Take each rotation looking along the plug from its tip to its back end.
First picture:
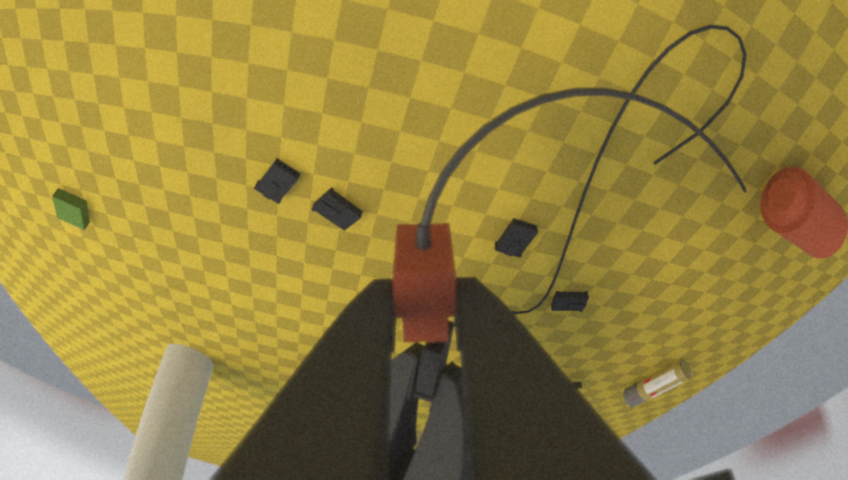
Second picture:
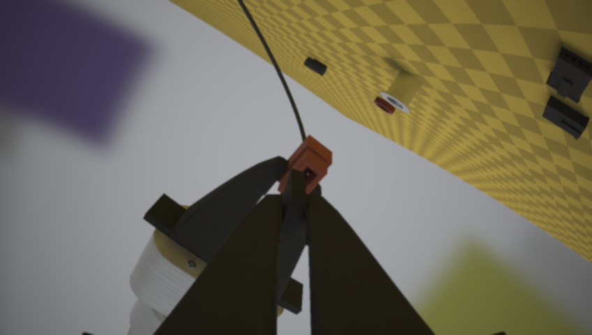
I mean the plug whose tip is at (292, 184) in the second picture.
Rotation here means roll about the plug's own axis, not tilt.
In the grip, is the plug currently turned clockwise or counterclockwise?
Counterclockwise
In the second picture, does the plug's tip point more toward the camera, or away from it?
Away
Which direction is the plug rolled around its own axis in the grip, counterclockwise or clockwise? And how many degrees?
17° counterclockwise
